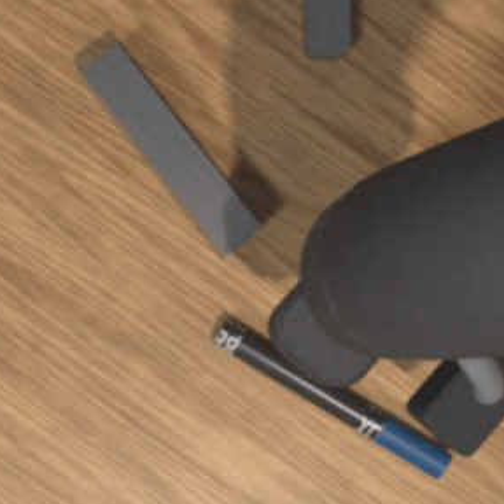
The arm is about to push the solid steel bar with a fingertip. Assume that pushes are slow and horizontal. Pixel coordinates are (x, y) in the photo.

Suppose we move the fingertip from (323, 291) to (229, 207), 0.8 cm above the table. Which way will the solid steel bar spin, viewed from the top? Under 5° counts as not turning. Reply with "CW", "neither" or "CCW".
neither
